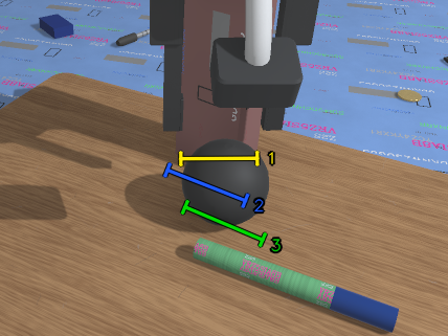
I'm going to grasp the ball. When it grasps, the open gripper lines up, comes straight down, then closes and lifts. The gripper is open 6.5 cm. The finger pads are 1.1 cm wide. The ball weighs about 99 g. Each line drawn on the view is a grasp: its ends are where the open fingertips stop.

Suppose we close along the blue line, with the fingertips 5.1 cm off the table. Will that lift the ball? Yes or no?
No
